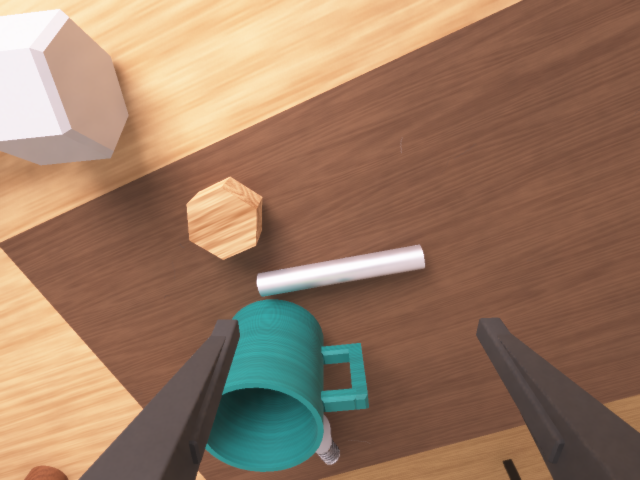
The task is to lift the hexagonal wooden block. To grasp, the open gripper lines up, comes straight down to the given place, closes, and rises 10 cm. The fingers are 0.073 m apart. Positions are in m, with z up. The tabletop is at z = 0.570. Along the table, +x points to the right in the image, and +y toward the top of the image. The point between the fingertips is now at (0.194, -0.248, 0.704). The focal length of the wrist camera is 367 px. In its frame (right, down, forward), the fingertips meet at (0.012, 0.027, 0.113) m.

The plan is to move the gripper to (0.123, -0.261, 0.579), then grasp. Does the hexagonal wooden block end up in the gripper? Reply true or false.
true
